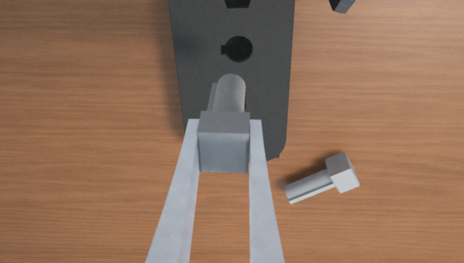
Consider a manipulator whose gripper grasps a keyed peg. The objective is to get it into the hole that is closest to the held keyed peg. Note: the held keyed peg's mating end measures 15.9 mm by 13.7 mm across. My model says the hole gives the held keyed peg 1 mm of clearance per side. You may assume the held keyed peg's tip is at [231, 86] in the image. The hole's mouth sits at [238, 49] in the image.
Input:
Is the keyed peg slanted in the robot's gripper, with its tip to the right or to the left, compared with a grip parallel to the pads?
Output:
right

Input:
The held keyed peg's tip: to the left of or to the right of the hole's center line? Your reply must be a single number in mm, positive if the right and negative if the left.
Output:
-4

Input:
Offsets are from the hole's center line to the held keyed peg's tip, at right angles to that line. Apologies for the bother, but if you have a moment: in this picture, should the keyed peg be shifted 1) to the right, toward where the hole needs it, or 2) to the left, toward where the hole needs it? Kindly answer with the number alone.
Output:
1

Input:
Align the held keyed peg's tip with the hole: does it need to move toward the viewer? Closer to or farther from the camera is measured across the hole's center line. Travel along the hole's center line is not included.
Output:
yes

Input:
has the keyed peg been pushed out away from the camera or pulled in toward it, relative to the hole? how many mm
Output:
pushed out away from the camera, 2 mm

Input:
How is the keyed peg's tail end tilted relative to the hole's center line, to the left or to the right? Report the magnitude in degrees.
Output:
3° left

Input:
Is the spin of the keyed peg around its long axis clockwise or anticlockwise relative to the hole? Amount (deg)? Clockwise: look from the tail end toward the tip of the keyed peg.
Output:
1° clockwise

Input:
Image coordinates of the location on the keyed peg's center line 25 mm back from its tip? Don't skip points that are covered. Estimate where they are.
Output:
[227, 115]

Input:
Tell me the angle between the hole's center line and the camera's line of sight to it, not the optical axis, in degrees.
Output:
24

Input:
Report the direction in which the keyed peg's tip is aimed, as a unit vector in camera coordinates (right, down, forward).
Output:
[0.06, -0.59, 0.81]

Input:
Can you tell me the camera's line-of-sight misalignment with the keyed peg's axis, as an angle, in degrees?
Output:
30

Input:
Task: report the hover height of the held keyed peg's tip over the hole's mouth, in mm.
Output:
37

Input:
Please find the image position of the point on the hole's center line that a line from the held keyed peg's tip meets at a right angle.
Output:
[238, 82]

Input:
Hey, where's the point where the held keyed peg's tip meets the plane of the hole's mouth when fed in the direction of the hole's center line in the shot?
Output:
[232, 53]

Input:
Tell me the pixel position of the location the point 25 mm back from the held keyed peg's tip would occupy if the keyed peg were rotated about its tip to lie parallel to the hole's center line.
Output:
[230, 115]
